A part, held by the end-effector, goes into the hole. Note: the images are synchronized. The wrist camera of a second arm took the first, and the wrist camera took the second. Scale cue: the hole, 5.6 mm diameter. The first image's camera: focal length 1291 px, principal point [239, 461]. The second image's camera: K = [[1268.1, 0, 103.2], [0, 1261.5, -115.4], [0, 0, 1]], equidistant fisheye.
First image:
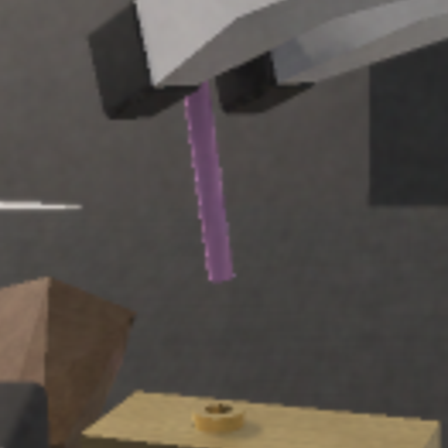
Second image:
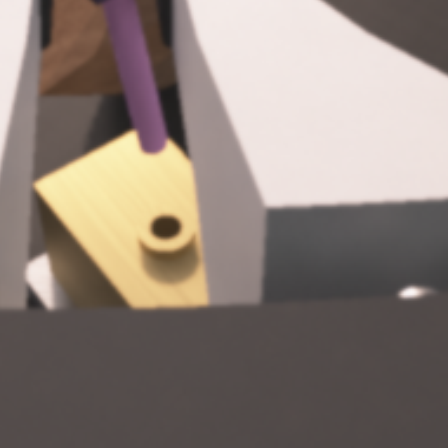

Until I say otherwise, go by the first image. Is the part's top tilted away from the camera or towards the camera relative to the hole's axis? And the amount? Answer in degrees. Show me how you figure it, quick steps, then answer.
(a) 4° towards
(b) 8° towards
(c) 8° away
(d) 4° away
If it were straight, the part would be seen about 76° from end-on
It's seen about 72° from end-on
Its top leans 76 - 72 = 4° towards the camera, so its leading end points away from the camera
=> a
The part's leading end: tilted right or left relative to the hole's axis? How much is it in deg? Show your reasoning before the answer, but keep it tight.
Leading end at [221, 277]
30 mm back along its center line: [199, 110]
If it were straight, that would be at [214, 106]
The difference has a component of 15.8 px left
At about 5.84 px/mm, that's 15.8 / 5.84 = 2.7 mm
Its top leans asin(2.7 / 30) = 5° that way, so its leading end points right
=> right, 5°
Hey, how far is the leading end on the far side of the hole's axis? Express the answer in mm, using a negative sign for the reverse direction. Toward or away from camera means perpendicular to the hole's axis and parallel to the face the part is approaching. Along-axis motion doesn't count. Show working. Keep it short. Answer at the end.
The first image: leading end at [221, 277], hole at [219, 409]
The second image: leading end at [153, 144], hole at [165, 227]
Let g be the gap along the axis, d the offset away from the first image's camera, and s the offset to the right in the first image
s ≈ 1.4 mm
In the first image it looks 23.8 mm out along the axis: 0.94 g + 0.34 d = 23.8
In the second image it looks -1.1 mm across the axis (right is positive): 0.59 d + 0.81 s = -1.1
Solving: g = 26.7 mm, d = -3.8 mm
=> -3.8
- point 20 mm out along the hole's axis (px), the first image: [215, 308]
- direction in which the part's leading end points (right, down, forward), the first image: [0.12, 0.89, 0.44]
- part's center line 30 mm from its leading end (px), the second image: [118, 3]
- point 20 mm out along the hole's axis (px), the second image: [161, 152]
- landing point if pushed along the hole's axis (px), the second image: [160, 245]
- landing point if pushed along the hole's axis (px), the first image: [226, 415]
